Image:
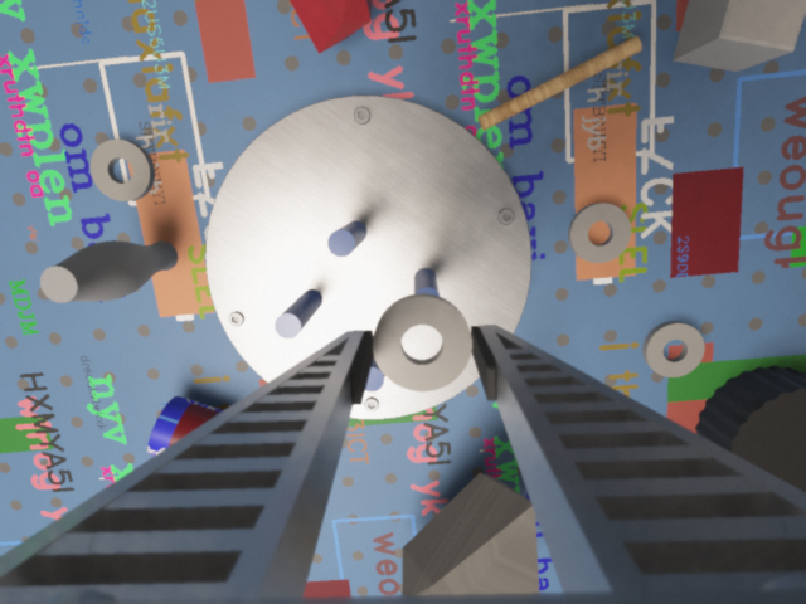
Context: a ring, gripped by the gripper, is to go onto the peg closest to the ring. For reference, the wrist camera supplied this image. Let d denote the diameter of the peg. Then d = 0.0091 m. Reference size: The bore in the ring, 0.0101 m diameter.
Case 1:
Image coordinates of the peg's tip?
(427, 300)
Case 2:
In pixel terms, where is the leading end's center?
(421, 340)
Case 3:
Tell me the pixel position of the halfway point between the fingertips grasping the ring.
(421, 340)
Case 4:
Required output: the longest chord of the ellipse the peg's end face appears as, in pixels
27
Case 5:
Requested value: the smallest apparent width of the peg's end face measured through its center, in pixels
27
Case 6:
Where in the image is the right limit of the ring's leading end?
(470, 340)
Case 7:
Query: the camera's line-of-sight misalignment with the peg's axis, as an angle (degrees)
13
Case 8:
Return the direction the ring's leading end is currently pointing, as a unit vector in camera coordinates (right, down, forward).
[0.03, -0.22, 0.97]
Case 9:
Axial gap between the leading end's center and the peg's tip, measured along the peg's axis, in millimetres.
Unclear from nearly end-on: about 41 to 59 mm. A side view would settle it.
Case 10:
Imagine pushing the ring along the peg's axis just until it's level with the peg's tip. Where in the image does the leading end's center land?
(420, 301)
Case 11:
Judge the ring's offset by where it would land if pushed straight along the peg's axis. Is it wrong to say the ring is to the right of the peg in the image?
Yes
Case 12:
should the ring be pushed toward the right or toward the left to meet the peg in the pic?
toward the right
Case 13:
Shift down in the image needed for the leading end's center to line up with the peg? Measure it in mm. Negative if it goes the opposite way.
0
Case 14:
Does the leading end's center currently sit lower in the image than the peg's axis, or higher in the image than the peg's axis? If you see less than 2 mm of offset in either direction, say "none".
none
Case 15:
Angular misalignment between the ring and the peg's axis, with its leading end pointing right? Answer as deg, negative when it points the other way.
0
